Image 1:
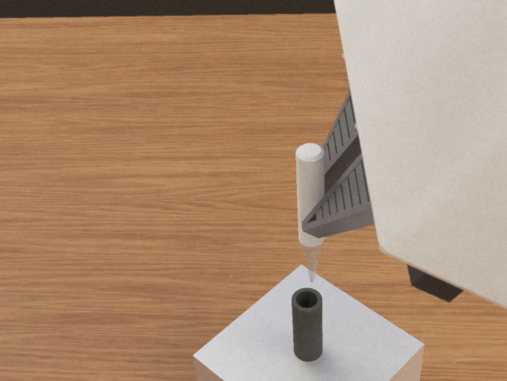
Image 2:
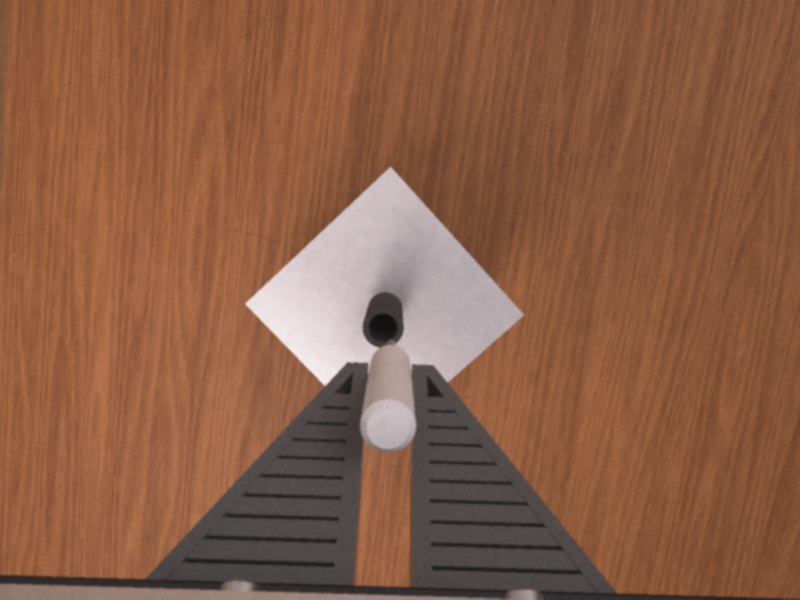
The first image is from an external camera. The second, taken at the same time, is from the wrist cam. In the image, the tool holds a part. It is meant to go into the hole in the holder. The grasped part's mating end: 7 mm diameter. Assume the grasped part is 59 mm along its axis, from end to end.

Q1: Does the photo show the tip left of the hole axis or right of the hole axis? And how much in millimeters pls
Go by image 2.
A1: Right, 2.2 mm

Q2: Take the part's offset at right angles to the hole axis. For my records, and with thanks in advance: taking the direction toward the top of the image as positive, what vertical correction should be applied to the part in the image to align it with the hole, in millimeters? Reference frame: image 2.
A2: +2.3 mm

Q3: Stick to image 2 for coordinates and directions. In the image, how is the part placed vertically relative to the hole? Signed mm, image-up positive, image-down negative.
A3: -2.3 mm

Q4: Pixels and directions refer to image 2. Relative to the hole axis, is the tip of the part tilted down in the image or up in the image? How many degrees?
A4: 0°
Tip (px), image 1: [312, 281]
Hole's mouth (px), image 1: [306, 299]
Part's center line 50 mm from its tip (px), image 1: [310, 172]
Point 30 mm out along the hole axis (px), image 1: [305, 239]
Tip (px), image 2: [391, 342]
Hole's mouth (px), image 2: [383, 327]
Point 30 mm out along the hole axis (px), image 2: [380, 356]
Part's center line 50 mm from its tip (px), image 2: [388, 408]
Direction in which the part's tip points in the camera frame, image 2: [-0.01, -0.15, 0.99]
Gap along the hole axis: 6.9 mm
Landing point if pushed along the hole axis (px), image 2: [391, 336]
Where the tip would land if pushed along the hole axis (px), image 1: [312, 294]
